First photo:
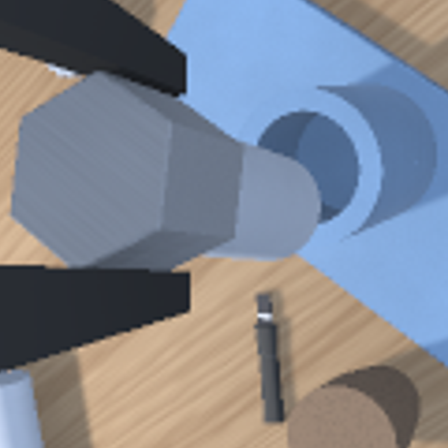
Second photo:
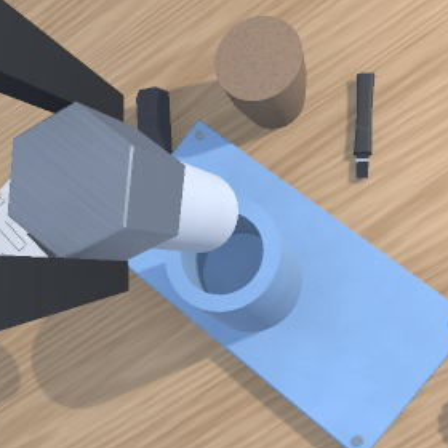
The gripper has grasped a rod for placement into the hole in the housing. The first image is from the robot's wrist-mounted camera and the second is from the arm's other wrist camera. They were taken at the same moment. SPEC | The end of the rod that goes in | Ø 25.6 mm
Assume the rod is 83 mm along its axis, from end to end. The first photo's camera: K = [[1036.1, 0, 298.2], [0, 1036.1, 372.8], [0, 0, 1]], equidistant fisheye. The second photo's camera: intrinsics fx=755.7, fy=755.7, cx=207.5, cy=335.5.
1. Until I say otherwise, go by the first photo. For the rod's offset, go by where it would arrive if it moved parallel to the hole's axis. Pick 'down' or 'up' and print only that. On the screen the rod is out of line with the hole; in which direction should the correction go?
up
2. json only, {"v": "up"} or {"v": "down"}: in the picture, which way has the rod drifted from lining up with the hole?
{"v": "down"}
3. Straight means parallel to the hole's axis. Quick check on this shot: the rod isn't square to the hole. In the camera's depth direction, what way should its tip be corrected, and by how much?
Toward the camera, 7°
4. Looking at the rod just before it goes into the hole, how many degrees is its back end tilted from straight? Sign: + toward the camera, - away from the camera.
+7°
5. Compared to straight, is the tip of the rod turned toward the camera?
No
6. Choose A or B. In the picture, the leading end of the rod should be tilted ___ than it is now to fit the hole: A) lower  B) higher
B
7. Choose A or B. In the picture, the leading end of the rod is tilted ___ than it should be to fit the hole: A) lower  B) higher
A
